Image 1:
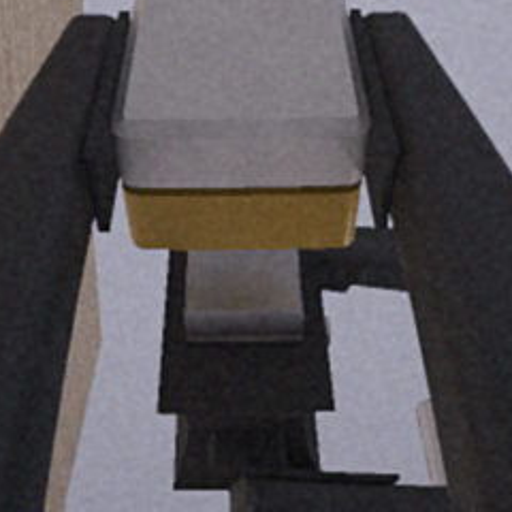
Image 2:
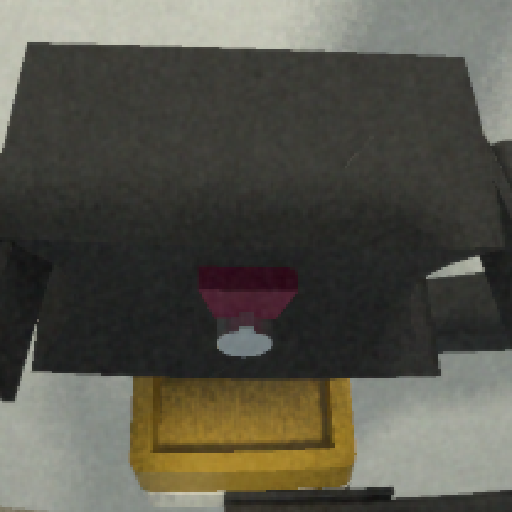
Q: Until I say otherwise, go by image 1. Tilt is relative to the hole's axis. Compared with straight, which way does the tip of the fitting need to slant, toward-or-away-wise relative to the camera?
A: Toward the camera

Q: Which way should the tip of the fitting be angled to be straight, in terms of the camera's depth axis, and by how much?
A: Toward the camera, 5°

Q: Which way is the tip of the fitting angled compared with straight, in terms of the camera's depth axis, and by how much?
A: Away from the camera, 5°
